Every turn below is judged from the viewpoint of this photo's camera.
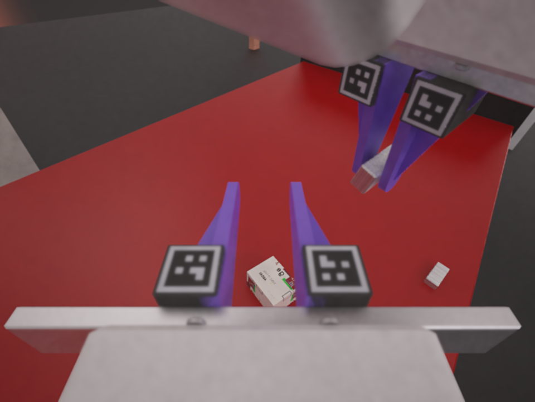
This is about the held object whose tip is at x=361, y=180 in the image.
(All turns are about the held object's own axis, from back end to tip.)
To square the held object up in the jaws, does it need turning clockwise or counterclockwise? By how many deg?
14° counterclockwise

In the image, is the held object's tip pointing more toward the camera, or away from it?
toward

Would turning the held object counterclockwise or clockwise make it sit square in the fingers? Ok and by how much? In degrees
14° counterclockwise
